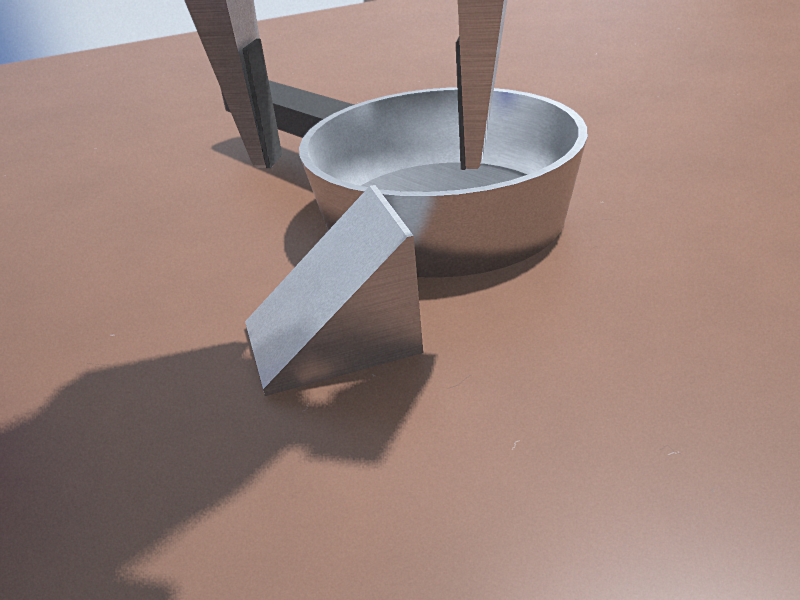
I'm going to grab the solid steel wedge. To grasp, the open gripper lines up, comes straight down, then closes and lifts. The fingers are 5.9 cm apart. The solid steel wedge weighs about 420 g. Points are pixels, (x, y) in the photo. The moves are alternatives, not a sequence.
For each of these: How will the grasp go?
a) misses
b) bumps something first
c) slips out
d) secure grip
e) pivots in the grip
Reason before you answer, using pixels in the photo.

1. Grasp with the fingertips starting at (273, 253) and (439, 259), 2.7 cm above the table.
Way in: clear.
The fingers overlap it by 1.8 cm from their tips.
They meet a corner or a slope.
That's too steep for friction to hold.
Answer: c

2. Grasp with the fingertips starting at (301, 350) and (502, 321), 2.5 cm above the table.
Way in: clear.
Between the pads: nothing. They close 1.3 cm to the side of it.
Answer: a
